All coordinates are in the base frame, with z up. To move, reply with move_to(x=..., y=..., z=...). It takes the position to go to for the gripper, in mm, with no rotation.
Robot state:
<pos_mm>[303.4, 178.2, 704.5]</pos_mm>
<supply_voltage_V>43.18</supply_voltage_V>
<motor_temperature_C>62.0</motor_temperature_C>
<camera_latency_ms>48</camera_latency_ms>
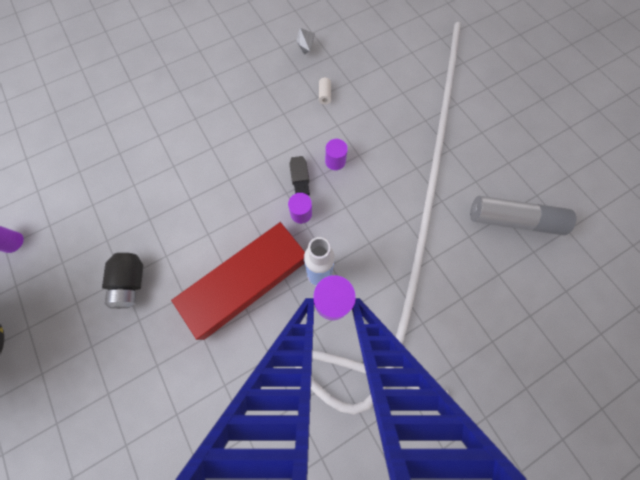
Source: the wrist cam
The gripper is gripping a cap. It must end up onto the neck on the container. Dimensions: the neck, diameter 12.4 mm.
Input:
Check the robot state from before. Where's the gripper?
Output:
[303.4, 178.2, 704.5]
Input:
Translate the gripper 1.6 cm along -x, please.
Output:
move_to(x=287.4, y=178.2, z=704.5)
